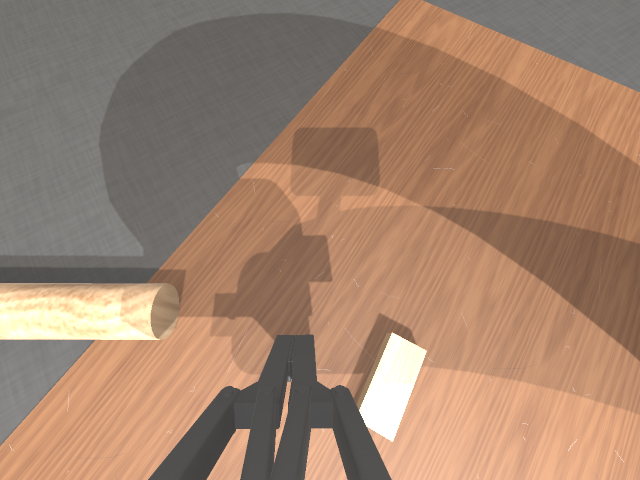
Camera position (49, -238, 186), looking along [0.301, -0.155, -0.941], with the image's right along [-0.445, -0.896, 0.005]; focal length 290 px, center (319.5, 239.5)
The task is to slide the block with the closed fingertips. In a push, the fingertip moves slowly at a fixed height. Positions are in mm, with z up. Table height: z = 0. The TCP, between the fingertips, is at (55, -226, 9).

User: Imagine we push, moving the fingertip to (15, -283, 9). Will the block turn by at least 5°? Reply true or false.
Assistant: true

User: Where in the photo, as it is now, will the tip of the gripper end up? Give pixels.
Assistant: (416, 363)

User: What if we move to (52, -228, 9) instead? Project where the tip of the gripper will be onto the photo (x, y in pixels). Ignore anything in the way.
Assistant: (300, 347)

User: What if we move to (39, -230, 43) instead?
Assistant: (311, 372)

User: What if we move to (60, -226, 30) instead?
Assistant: (288, 333)

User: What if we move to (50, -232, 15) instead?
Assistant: (308, 347)
